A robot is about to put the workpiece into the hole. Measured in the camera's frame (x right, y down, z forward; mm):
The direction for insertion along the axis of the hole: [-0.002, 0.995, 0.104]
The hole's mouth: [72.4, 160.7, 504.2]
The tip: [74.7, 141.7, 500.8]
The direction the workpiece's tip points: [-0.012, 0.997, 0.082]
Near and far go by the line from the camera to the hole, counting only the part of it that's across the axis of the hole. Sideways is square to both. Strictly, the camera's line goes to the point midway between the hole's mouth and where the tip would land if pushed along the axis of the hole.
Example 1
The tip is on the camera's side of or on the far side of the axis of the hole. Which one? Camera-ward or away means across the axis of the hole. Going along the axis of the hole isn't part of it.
camera's side
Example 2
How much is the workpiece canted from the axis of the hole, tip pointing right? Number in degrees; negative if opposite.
0
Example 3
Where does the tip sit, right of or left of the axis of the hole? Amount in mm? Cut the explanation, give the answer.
2.4 mm right
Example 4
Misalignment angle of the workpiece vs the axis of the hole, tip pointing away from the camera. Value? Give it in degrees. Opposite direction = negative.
-1
